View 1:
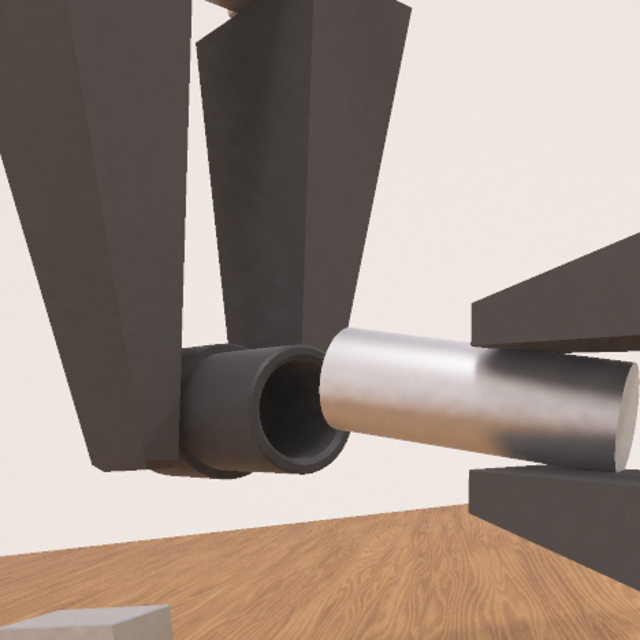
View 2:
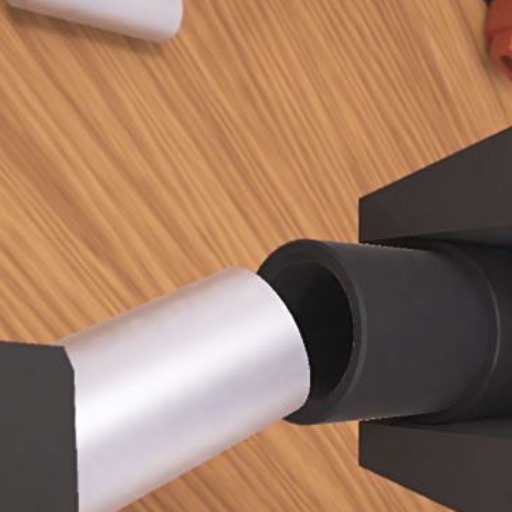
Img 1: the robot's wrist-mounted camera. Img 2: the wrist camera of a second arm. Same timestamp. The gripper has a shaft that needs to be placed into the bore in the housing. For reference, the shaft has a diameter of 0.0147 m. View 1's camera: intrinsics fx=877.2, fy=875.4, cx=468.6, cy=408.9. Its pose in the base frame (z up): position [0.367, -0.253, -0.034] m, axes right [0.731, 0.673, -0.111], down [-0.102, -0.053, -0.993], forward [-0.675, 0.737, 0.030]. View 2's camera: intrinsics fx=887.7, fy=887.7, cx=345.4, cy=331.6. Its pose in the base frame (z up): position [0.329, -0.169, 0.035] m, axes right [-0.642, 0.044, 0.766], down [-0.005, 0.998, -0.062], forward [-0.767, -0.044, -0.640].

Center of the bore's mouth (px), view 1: [305, 409]
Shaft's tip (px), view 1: [345, 378]
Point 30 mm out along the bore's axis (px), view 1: [451, 405]
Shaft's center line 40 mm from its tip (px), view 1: [624, 419]
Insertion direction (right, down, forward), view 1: [-0.74, 0.02, 0.67]
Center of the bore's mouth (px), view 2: [297, 332]
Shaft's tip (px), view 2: [259, 340]
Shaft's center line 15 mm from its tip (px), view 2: [117, 410]
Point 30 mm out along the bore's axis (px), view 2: [15, 332]
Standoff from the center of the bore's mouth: 8.5 mm
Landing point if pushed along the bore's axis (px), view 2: [325, 339]
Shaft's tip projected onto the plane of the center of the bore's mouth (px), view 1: [309, 381]
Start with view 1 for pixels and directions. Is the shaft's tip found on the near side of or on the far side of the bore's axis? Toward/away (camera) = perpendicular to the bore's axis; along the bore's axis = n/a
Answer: Far side
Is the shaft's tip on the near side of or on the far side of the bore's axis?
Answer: Far side
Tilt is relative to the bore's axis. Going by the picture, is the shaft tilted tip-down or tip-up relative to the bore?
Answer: tip-up
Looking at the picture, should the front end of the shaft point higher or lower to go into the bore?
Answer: lower
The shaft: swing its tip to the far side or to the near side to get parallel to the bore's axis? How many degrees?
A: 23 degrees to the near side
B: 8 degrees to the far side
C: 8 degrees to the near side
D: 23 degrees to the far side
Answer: D
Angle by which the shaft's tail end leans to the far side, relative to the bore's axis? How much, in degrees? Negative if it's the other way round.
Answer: 23
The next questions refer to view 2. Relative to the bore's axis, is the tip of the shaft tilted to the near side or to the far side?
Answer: Near side
